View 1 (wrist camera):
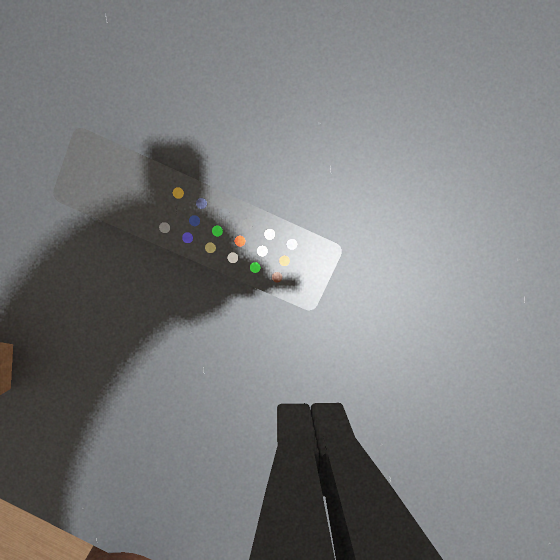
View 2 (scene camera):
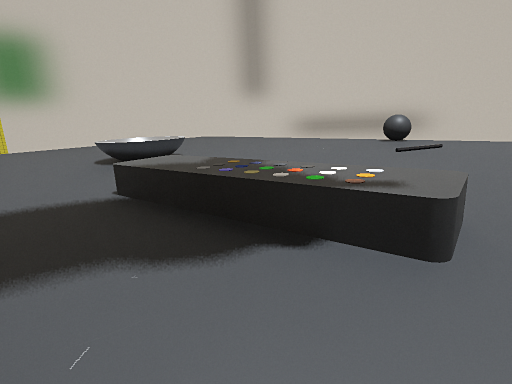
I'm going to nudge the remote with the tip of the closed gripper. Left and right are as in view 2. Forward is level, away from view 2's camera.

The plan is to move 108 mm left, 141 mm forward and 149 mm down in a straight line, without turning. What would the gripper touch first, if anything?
The remote
